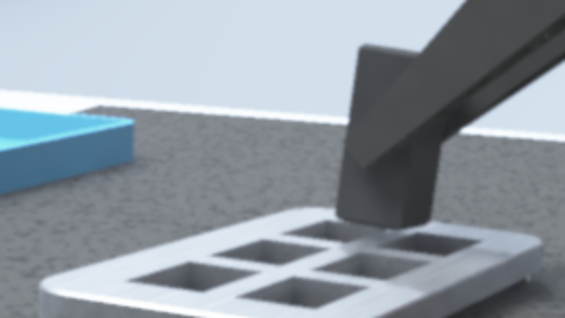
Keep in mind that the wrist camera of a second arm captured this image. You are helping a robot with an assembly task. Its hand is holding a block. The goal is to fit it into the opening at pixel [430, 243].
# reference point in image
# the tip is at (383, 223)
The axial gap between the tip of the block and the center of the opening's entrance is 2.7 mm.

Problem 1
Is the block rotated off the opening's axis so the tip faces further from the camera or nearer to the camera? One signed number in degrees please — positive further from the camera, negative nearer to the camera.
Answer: -4.1
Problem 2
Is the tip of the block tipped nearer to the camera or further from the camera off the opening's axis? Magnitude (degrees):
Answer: nearer, 4.1°
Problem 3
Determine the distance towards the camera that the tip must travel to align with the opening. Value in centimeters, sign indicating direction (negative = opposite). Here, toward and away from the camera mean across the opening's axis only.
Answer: 0.4
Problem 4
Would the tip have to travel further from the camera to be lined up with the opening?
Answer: no
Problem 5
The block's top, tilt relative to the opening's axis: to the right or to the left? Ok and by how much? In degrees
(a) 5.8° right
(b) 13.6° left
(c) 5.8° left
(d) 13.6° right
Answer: a
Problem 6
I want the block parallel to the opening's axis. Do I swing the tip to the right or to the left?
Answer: right
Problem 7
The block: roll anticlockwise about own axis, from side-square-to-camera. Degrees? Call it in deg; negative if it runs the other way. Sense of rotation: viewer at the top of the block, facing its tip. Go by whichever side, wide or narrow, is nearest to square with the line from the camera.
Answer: -19.0
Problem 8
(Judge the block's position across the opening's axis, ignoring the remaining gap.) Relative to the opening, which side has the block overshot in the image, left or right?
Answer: Left
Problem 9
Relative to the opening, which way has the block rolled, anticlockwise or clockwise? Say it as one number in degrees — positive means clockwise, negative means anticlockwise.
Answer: -5.7
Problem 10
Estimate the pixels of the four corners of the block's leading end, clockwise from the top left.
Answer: (339, 220), (369, 216), (424, 226), (396, 231)
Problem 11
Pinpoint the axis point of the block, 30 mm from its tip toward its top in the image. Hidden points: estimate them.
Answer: (405, 69)
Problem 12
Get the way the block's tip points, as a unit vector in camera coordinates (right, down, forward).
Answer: [-0.16, 0.98, 0.11]
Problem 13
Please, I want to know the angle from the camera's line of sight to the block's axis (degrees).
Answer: 83.5°
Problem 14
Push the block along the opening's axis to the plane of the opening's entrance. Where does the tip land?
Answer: (382, 237)
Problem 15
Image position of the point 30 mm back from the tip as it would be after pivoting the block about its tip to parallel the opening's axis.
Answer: (389, 68)
